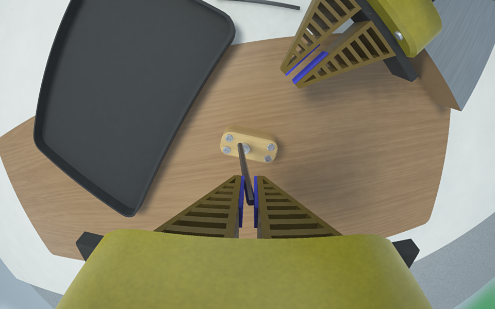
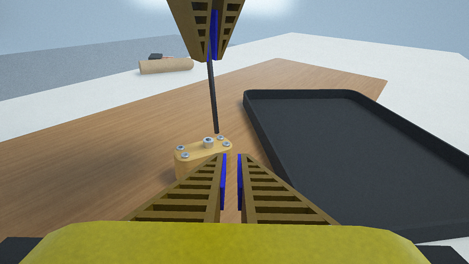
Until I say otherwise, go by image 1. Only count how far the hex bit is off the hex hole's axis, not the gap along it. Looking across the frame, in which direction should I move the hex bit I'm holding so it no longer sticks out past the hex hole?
To the right.
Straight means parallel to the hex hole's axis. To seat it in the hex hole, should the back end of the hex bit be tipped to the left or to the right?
left
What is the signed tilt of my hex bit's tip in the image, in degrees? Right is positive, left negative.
-6.8°
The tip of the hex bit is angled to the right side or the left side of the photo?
It is angled to the left side.
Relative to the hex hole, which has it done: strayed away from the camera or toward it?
toward
